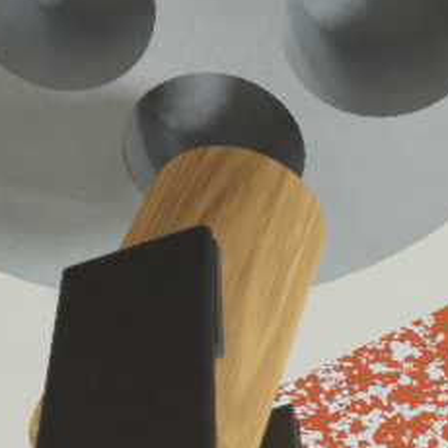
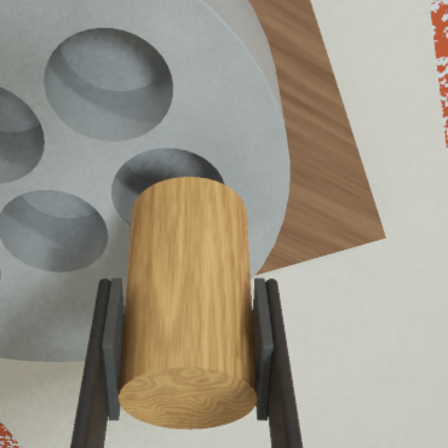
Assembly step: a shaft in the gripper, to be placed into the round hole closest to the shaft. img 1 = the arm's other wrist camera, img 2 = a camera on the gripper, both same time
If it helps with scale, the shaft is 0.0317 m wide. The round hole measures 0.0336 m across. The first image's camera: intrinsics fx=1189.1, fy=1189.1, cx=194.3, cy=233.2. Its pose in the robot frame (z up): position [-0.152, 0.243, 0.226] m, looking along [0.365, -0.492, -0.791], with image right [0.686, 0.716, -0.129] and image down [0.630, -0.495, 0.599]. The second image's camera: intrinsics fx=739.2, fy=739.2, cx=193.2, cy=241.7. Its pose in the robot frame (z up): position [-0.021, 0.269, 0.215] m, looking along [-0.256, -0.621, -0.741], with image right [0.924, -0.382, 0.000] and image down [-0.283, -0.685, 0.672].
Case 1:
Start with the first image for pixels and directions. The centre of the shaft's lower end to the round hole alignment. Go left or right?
Left
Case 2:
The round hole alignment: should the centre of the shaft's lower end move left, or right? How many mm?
6.3 mm left
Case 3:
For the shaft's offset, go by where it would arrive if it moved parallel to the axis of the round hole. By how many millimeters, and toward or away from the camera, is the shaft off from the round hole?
3.5 mm away from the camera.
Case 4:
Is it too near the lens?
No
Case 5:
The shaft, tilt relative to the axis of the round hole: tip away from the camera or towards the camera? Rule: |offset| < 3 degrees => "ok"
Towards
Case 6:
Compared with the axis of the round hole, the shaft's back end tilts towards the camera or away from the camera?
Away
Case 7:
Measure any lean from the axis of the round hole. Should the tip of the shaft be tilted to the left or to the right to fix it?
The tip should be tilted to the left.
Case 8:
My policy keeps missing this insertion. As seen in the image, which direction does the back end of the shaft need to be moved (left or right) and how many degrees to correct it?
Right, 9 degrees
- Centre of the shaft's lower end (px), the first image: (236, 220)
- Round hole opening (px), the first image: (212, 153)
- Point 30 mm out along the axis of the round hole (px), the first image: (191, 255)
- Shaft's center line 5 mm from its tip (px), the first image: (228, 239)
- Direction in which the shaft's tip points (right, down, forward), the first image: [0.28, -0.63, 0.73]
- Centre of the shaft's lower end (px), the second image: (189, 216)
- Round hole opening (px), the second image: (168, 195)
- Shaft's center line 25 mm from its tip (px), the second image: (188, 291)
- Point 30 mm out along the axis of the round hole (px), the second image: (165, 266)
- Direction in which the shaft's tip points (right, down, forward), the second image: [0.00, -0.79, 0.62]
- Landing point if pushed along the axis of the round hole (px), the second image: (189, 185)
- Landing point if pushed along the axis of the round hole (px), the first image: (243, 175)
